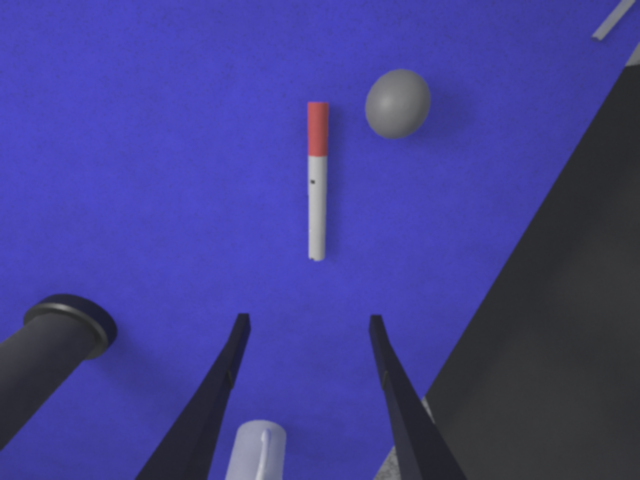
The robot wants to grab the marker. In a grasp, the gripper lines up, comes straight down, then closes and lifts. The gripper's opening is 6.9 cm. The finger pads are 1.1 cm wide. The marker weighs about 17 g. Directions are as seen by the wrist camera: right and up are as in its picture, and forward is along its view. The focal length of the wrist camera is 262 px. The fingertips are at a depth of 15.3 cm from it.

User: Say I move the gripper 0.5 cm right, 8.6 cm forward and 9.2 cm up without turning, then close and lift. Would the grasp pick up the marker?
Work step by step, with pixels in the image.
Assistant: Open fingertips: (281, 190) and (357, 192)
Their height above the table: 0.8 cm
Way in: clear.
The fingers overlap it by 0.8 cm from their tips.
Width at the pads: 1.5 cm
Once gripped, the pads press on it about 5° from head-on.
Weight: about 17 g
Center of mass: (317, 189), 0.2 cm horizontally from the middle of where it's gripped
The pads can hold that.
Answer: Yes.
